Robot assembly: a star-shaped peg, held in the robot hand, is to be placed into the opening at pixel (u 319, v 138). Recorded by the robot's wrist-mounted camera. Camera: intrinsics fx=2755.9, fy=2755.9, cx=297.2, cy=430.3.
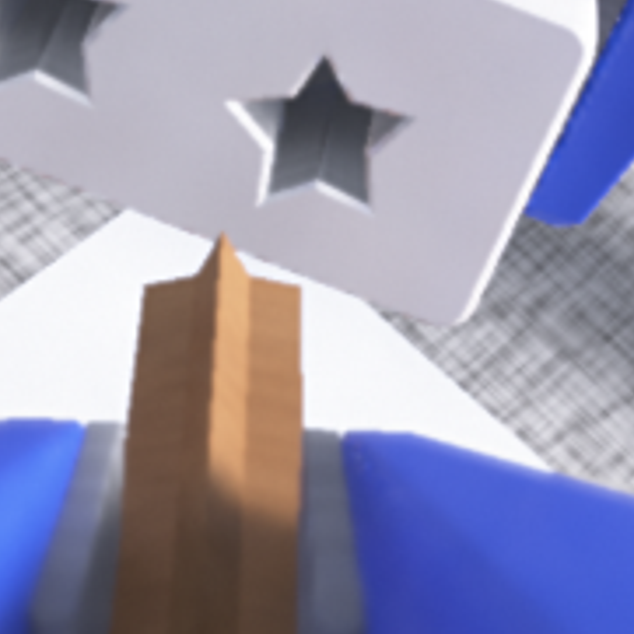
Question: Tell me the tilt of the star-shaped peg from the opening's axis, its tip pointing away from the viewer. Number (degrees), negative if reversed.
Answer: 6
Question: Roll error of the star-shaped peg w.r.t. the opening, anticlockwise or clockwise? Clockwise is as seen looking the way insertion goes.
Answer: anticlockwise
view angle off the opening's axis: 25 deg
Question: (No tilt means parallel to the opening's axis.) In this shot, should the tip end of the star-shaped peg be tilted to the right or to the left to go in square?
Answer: It should be tilted to the right.
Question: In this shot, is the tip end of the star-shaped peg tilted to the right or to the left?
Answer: It's tilted to the left.
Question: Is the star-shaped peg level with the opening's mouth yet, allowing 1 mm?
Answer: no
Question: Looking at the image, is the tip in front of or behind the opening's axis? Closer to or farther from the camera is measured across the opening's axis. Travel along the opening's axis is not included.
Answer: behind
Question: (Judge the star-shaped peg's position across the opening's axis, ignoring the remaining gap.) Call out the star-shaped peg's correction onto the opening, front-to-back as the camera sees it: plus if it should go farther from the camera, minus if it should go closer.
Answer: -9.6 mm
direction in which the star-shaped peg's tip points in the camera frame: [0.00, -0.43, 0.90]
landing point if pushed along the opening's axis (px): (240, 242)
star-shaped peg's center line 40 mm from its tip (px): (207, 581)
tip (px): (222, 308)
